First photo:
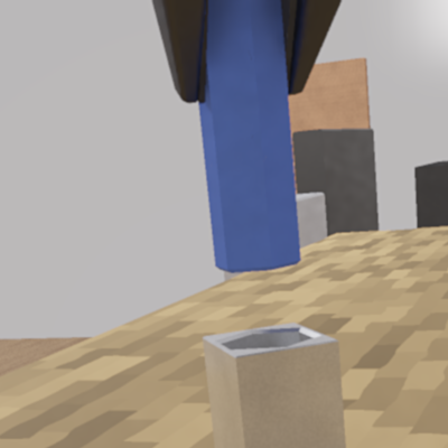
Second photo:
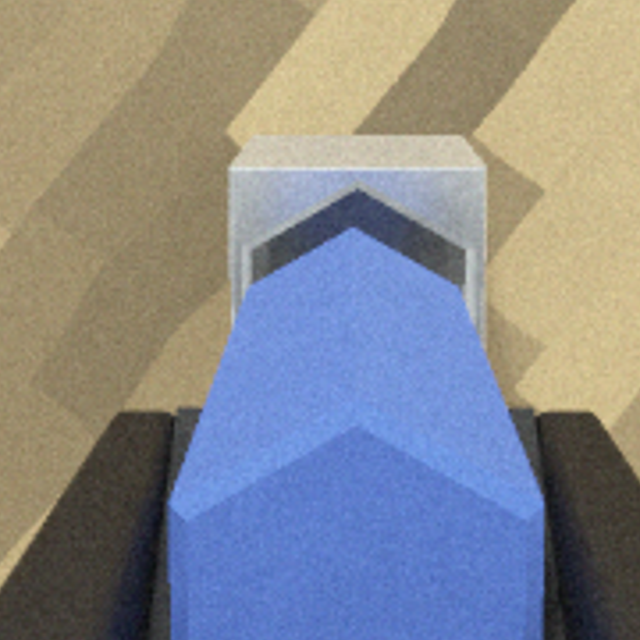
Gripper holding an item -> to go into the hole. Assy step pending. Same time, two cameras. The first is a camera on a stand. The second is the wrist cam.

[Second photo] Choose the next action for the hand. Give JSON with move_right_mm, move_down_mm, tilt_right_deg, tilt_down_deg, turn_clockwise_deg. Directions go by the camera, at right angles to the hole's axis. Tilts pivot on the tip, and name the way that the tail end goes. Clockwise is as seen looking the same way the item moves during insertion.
{"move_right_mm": 0.6, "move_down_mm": 0.8, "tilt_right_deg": 0, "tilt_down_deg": 0, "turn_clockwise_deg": 0}
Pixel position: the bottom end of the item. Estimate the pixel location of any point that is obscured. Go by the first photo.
(258, 267)
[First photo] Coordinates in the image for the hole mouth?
(267, 338)
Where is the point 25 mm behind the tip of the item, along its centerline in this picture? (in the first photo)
(249, 171)
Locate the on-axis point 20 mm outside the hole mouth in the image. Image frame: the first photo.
(260, 265)
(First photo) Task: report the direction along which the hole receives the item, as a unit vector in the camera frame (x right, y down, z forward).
[0.09, 0.96, 0.27]
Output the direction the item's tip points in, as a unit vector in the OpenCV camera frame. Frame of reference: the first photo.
[0.09, 0.96, 0.26]
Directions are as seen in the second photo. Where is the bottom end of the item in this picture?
(353, 344)
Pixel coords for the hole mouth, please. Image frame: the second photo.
(358, 312)
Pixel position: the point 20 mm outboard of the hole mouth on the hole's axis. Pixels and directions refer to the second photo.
(358, 353)
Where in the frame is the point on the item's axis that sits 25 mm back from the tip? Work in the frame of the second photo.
(354, 411)
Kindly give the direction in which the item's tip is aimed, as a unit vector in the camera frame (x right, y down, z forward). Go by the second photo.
[0.00, -0.11, 0.99]
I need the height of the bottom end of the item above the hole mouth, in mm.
19.4
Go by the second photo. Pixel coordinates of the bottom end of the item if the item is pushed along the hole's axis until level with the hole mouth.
(353, 305)
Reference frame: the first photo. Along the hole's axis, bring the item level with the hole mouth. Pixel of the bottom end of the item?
(264, 338)
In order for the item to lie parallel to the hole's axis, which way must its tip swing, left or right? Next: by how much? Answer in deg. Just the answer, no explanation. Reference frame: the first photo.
0°
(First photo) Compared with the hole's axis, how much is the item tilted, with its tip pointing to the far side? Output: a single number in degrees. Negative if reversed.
0
